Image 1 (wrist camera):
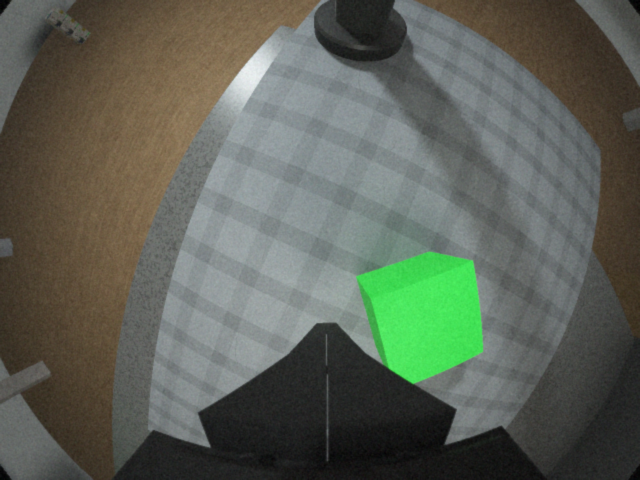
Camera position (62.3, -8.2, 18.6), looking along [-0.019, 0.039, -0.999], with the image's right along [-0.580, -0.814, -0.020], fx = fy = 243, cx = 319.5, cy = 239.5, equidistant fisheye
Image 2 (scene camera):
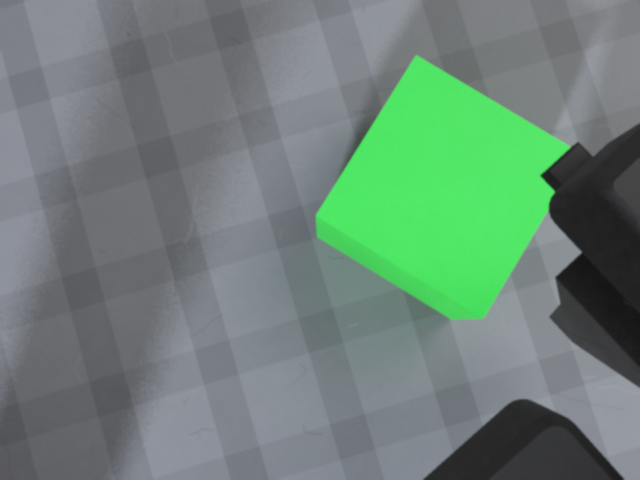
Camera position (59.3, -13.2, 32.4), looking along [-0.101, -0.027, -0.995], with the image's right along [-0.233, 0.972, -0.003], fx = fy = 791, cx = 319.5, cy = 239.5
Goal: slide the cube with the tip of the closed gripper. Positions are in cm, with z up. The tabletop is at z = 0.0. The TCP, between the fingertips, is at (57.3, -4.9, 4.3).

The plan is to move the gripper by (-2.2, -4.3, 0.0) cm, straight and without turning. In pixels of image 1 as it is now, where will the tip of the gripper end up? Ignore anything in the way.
(401, 314)

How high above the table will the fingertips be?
4.3 cm

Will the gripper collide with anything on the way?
Yes.

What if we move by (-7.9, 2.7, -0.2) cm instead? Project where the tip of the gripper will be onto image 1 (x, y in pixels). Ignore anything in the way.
(356, 415)

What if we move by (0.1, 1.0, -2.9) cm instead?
(314, 318)

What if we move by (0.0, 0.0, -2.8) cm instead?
(326, 312)

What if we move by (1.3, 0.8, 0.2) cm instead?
(303, 317)
